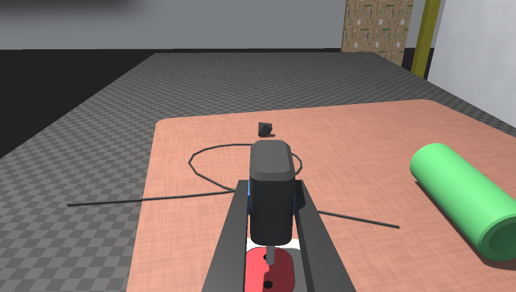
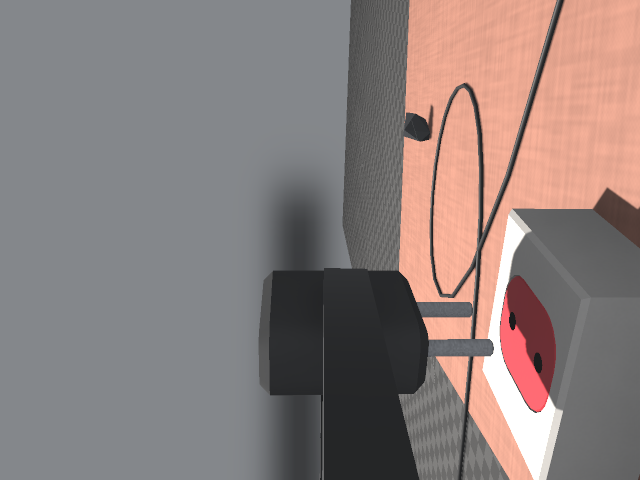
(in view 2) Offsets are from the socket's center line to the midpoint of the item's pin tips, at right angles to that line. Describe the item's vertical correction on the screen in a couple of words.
Move it down
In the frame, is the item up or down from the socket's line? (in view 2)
It's up from the line in the frame.
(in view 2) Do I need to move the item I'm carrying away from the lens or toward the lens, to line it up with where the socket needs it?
I need to move it toward the lens.
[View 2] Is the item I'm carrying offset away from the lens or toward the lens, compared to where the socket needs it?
It's offset away from the lens.
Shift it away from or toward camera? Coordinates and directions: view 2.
Toward
